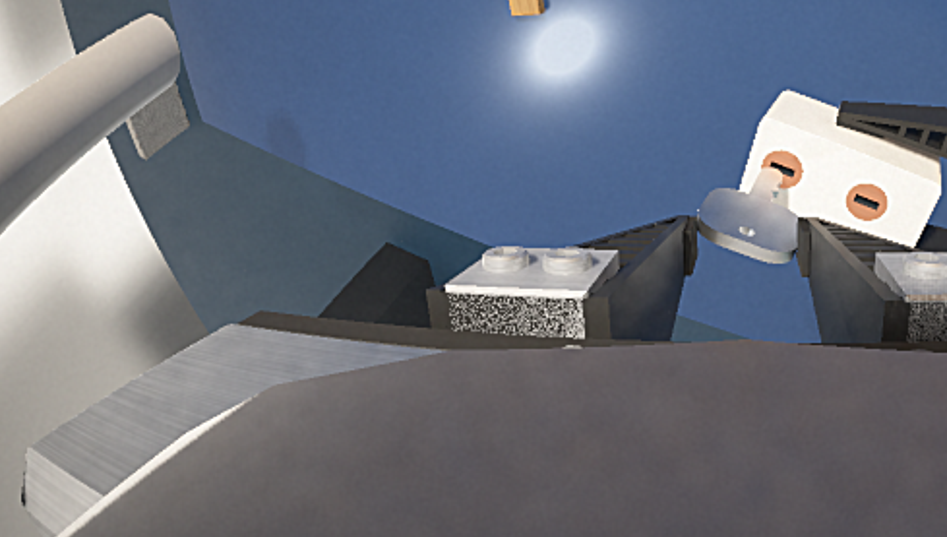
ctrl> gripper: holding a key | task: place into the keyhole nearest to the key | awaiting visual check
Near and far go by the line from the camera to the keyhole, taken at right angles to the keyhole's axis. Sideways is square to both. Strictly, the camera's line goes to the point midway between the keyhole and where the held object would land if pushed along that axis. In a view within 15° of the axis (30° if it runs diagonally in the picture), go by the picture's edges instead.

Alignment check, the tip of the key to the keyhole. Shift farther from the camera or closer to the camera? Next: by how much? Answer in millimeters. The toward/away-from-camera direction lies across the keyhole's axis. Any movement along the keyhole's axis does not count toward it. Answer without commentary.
farther, 0.2 mm
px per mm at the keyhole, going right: 3.1
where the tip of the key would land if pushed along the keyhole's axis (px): (777, 166)

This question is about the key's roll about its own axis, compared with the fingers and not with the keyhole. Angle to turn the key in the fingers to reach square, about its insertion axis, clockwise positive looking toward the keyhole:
-16°
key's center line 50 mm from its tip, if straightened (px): (726, 259)
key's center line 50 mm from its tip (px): (741, 243)
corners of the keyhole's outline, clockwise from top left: (771, 161), (795, 170), (792, 177), (768, 168)

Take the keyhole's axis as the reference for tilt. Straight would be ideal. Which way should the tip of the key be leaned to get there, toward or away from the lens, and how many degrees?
Toward the lens, 7°

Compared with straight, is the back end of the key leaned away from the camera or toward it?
Toward the camera
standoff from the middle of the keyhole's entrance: 4.4 mm
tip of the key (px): (774, 171)
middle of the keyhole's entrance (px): (782, 169)
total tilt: 7 deg
